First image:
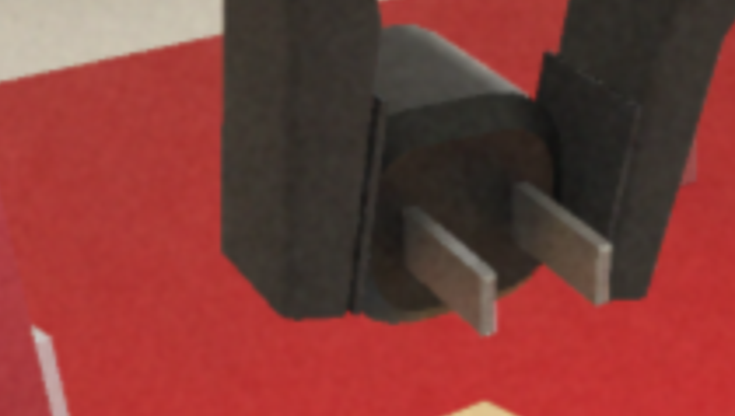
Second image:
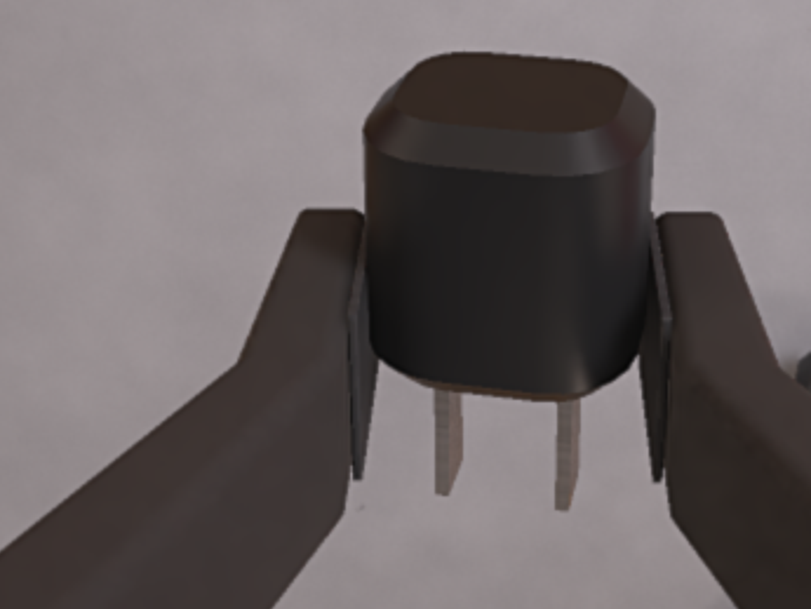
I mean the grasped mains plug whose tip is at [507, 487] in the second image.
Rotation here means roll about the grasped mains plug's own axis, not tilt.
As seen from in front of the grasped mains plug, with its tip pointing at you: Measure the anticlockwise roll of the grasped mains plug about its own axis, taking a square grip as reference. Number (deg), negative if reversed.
11

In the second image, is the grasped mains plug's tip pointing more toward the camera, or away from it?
Away

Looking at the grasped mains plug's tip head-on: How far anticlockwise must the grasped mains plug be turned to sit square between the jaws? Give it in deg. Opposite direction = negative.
-11

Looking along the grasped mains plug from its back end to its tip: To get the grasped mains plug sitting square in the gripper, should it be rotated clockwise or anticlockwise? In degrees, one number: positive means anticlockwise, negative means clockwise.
11
